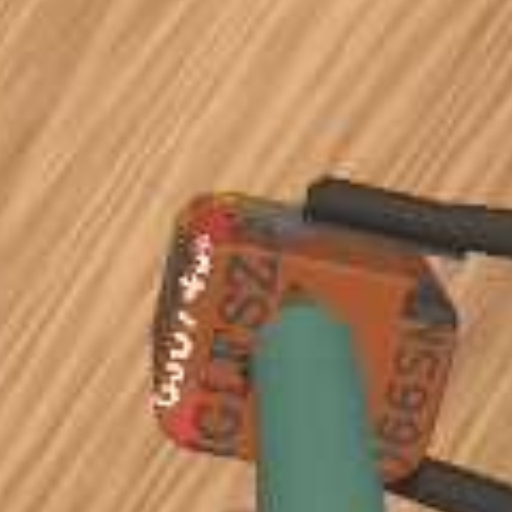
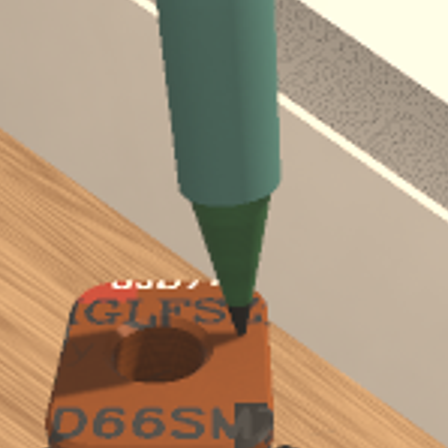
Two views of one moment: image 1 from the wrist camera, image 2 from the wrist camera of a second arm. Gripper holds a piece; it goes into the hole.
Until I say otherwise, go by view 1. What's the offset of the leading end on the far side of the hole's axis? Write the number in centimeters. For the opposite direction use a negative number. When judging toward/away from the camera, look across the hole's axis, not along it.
-1.12
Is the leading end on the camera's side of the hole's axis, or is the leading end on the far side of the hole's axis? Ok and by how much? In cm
camera's side, 1.12 cm
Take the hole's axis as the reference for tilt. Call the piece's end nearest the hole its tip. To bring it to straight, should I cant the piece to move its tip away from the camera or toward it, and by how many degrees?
Tip away from the camera, 3.2°
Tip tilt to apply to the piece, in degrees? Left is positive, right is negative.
+3.6°
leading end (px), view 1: (294, 287)
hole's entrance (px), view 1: (296, 373)
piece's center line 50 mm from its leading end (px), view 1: (315, 463)
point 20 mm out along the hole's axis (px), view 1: (311, 429)
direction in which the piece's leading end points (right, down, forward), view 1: [0.00, -0.34, 0.94]
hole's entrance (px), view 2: (158, 347)
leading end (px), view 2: (241, 333)
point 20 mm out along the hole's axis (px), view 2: (149, 211)
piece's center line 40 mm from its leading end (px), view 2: (216, 16)
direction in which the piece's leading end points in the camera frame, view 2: [0.11, 0.74, 0.66]
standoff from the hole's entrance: 0.02 cm
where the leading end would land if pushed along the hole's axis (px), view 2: (241, 334)
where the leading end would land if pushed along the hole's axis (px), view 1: (294, 287)
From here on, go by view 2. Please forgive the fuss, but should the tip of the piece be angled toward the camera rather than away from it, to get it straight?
No
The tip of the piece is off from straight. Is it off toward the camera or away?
toward
